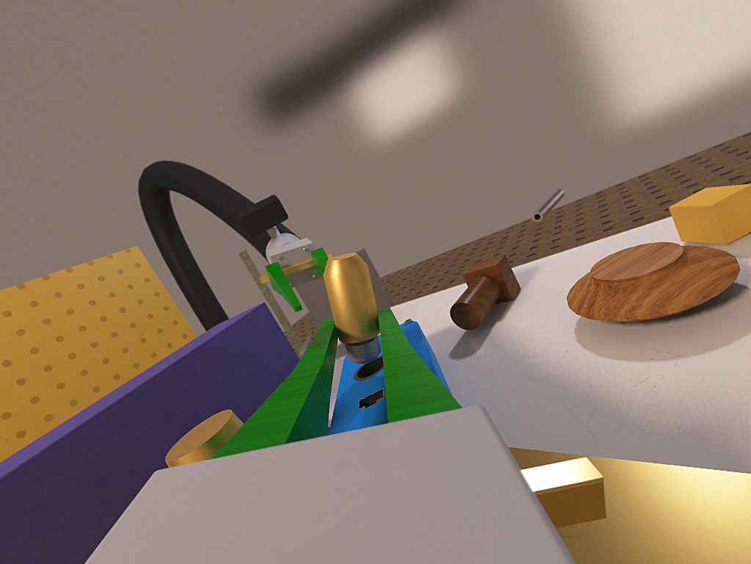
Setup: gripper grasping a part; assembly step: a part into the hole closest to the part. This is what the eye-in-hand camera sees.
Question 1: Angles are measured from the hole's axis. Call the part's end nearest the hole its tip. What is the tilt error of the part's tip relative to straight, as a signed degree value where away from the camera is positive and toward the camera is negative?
+6.0°

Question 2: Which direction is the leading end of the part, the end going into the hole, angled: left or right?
left

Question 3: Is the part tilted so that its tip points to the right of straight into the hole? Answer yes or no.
no

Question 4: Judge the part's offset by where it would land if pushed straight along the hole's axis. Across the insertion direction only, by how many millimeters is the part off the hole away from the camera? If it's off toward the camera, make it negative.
-7 mm
